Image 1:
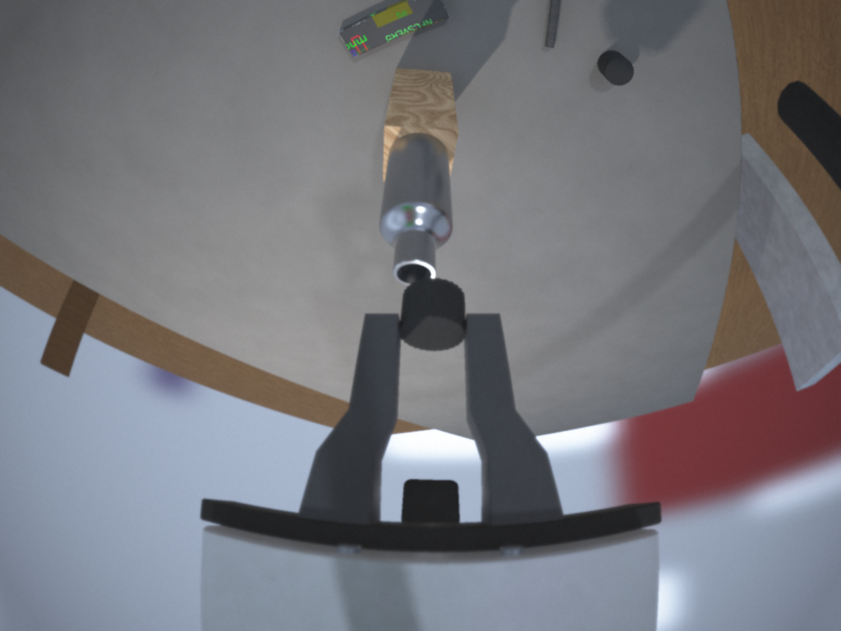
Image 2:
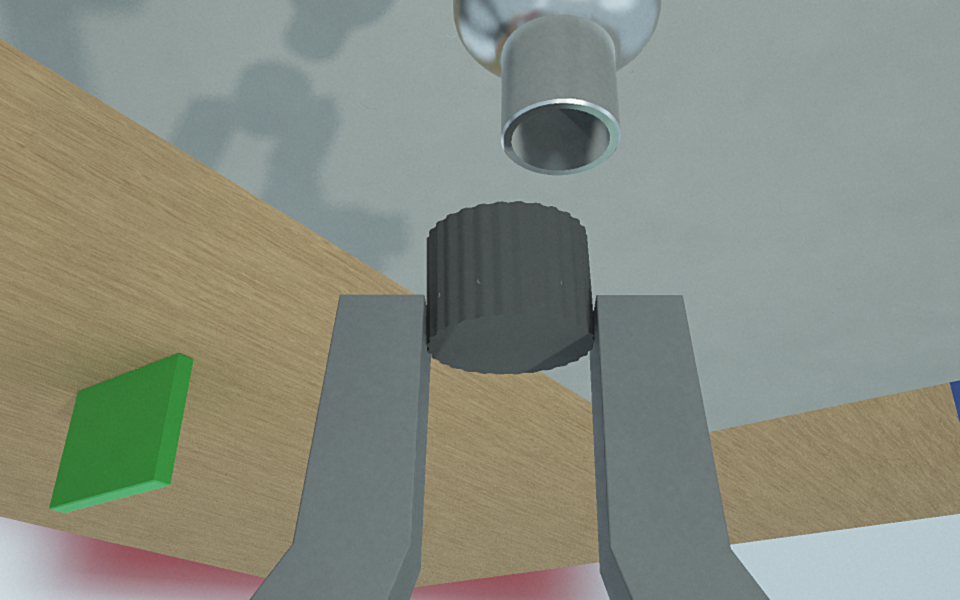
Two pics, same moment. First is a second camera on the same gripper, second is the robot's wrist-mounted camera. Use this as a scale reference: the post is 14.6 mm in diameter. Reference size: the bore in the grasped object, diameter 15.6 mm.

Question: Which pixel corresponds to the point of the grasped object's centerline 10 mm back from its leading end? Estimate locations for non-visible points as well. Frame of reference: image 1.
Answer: (432, 325)

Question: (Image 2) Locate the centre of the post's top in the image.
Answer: (560, 141)

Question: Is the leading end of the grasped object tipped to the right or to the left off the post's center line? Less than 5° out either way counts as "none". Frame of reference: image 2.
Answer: none

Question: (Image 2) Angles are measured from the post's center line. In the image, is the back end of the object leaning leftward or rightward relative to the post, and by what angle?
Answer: Rightward, 2°

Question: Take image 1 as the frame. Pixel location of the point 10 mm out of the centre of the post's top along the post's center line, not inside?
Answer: (413, 299)

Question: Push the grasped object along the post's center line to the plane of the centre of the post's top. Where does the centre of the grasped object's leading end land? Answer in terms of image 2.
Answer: (506, 161)

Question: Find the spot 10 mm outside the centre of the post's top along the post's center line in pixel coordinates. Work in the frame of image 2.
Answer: (562, 209)

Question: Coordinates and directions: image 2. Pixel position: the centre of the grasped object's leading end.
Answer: (506, 241)

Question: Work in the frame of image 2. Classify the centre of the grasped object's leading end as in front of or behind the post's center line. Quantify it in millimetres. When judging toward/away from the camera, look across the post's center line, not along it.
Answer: behind, 3.7 mm

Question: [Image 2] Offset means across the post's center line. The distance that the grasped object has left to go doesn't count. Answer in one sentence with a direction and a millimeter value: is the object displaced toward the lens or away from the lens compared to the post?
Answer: It is displaced 3.7 mm away from the lens.

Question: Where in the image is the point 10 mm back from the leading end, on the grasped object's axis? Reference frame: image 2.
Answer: (509, 318)

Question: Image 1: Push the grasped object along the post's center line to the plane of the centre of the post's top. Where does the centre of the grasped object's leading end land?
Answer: (433, 267)

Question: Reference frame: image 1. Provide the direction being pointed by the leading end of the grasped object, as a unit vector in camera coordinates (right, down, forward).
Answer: [0.06, -0.82, 0.56]

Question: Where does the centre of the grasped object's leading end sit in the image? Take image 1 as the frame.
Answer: (433, 297)

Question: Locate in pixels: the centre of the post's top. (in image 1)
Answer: (414, 274)

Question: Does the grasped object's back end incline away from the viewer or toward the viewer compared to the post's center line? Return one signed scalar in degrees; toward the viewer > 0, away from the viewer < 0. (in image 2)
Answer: -5

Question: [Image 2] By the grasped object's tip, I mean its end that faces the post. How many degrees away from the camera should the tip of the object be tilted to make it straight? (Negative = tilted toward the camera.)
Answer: 5°

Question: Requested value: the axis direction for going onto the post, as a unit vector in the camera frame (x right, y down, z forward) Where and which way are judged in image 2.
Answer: [0.02, -0.88, 0.48]
